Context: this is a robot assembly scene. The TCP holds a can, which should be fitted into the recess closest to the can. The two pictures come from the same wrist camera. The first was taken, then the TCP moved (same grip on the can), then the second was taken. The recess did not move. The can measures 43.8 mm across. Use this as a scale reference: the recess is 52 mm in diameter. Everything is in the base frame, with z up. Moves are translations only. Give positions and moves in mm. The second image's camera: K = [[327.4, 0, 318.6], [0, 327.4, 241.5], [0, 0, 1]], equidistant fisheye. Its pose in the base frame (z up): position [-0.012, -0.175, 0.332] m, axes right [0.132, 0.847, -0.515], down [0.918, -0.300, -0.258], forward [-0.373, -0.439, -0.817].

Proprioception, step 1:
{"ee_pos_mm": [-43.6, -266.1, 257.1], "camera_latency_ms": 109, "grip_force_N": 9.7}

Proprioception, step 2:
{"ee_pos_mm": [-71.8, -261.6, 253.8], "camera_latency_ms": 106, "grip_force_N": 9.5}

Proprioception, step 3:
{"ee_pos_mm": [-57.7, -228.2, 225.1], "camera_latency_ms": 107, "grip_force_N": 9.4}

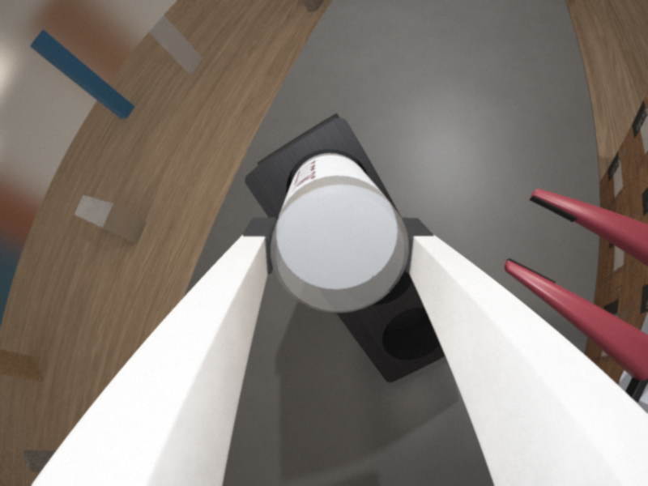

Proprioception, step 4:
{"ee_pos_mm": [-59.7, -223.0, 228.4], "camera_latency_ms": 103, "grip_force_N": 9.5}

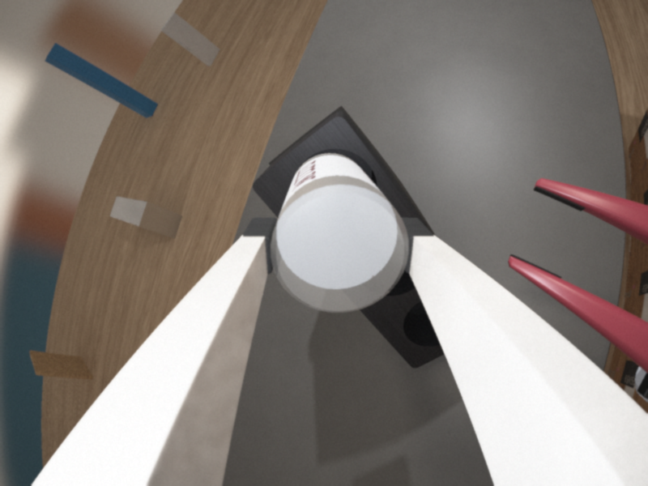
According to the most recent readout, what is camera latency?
103 ms
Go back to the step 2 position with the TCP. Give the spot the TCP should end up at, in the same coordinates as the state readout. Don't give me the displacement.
[-71.8, -261.6, 253.8]
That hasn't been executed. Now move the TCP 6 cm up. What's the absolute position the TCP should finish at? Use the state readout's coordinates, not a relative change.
[-59.7, -223.0, 288.4]
